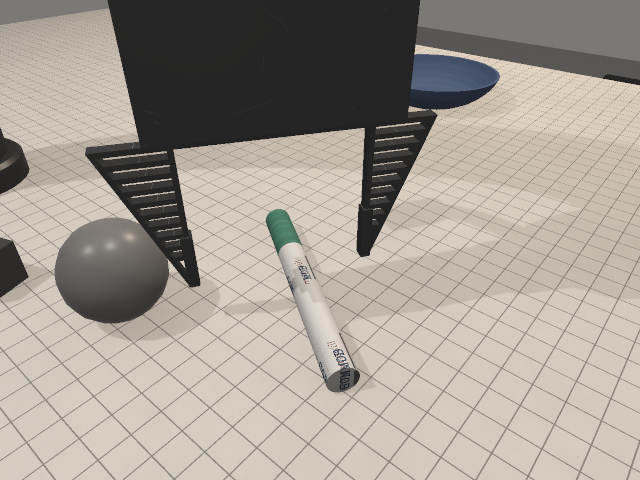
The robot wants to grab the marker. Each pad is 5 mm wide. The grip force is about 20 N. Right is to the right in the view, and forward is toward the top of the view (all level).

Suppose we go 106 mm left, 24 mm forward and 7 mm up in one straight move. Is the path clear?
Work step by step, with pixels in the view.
Path of the gripper's tip: (282, 267) to (99, 231)
Height above the table: 22 mm to 29 mm
After 9 mm, a finger hits the ball at (158, 258).
Answer: No
